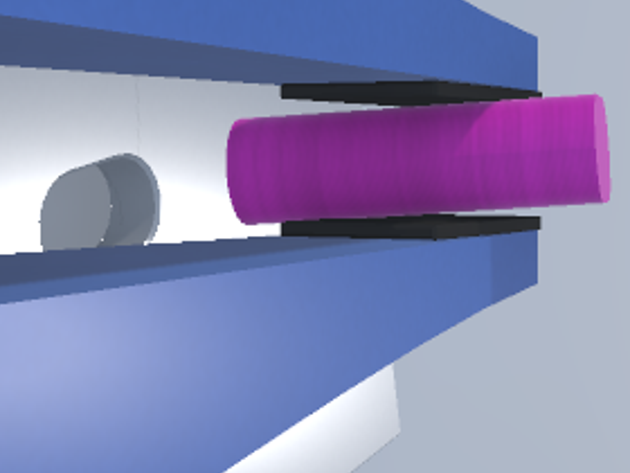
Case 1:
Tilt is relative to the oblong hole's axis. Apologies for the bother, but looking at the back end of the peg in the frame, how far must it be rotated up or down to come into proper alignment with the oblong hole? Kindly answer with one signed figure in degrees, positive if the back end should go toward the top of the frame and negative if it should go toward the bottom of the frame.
-4°
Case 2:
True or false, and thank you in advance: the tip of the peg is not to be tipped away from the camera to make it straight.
False
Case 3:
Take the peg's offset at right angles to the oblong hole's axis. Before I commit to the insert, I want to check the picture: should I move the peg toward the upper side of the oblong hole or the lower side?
Move it toward the lower side in the picture.
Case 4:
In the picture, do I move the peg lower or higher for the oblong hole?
Move it lower in the picture.
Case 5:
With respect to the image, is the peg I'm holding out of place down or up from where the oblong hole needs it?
up
